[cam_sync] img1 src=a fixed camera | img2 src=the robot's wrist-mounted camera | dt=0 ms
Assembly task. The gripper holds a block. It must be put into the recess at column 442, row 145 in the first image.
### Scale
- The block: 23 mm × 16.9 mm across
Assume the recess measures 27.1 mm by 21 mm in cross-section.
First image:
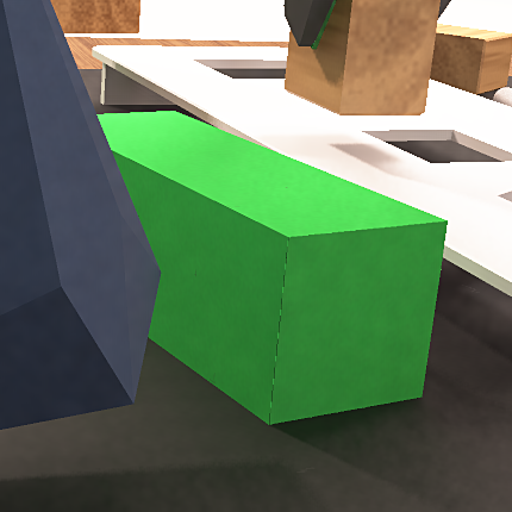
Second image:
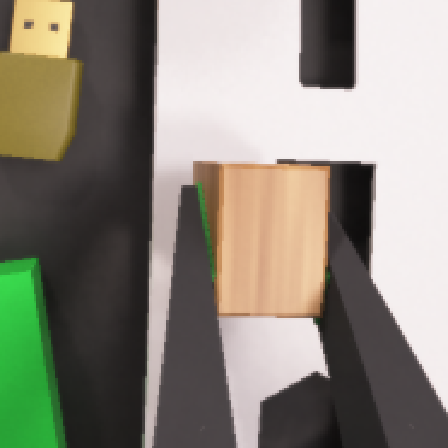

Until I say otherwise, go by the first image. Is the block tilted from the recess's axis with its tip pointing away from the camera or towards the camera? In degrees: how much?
0°
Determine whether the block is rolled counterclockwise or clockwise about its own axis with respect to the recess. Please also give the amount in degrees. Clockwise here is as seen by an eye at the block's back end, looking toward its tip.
0°
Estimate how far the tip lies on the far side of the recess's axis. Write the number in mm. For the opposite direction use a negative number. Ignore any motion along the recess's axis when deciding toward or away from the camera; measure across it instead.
-9.0
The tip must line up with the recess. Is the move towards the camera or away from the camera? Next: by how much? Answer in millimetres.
Away, 9.0 mm
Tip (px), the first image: (351, 103)
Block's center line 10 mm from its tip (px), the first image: (358, 48)
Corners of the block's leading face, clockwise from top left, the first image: (288, 92), (361, 92), (419, 115), (340, 116)
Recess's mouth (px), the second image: (324, 228)
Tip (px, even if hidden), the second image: (235, 223)
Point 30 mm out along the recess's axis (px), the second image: (367, 242)
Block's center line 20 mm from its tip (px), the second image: (253, 232)
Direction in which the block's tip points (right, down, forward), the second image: [0.03, -0.07, 1.00]
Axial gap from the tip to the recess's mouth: 7.8 mm
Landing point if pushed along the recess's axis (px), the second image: (229, 220)
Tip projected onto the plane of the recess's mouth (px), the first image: (346, 145)
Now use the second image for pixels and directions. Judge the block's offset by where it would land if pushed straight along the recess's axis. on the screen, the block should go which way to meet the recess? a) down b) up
a
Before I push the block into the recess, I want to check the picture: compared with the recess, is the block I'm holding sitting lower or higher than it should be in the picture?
higher
